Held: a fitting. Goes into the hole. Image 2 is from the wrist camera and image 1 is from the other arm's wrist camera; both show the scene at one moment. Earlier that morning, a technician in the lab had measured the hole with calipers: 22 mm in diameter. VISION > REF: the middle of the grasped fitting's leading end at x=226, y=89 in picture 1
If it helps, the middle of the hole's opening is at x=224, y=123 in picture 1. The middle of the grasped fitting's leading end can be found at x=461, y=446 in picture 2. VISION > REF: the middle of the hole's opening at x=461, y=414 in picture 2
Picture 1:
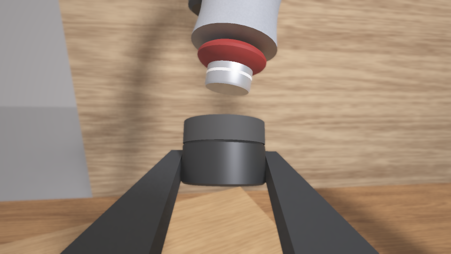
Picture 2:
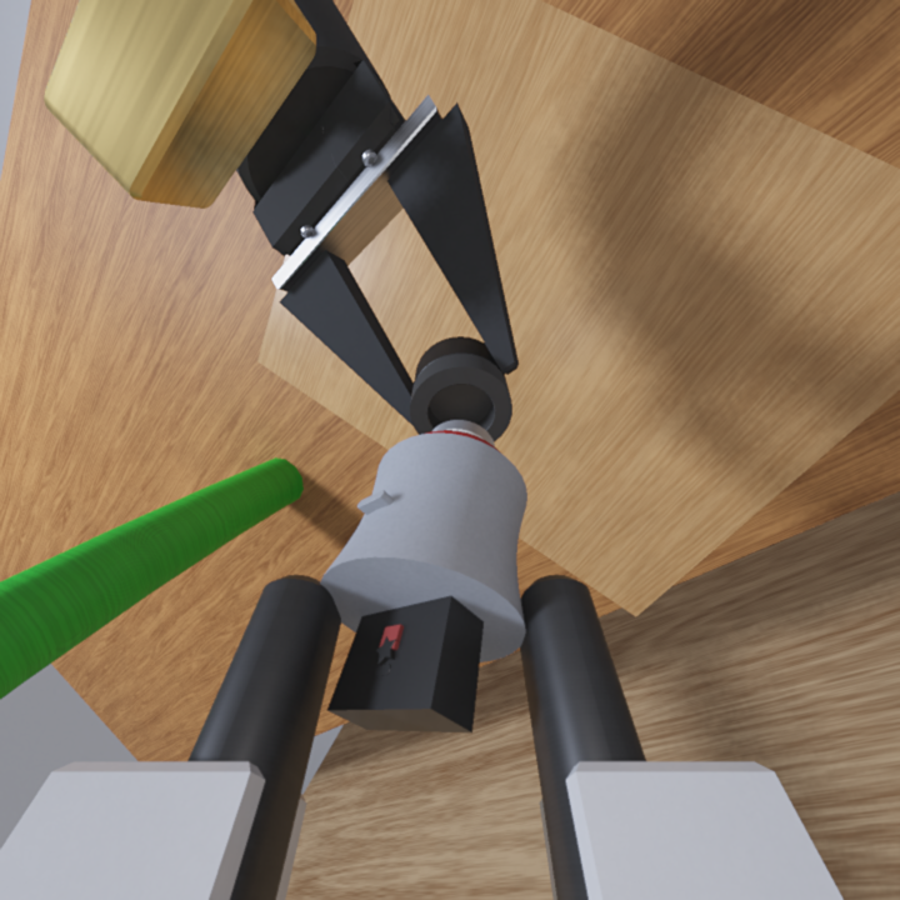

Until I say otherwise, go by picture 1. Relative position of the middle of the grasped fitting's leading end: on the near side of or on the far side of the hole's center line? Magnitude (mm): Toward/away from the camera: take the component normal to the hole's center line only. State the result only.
0.8 mm to the far side
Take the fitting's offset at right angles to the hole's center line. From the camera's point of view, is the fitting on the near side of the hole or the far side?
The far side.
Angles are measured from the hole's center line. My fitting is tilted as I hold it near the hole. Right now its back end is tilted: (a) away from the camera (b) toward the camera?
b
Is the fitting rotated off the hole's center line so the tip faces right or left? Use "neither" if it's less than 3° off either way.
Left
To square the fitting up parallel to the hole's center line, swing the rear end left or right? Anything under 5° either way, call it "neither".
Left
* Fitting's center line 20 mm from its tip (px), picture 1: x=233, y=47
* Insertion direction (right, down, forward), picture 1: [-0.01, 0.98, -0.19]
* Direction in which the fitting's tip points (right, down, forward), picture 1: [-0.16, 0.98, -0.08]
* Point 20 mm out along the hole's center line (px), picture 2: x=463, y=452
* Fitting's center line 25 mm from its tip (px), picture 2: x=446, y=510
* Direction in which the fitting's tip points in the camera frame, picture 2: [0.18, -0.63, 0.76]
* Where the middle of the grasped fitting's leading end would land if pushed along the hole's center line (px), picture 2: x=460, y=417
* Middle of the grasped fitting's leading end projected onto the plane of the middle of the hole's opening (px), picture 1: x=226, y=124
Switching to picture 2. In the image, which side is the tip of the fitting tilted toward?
Right
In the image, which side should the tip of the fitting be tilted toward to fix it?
Left
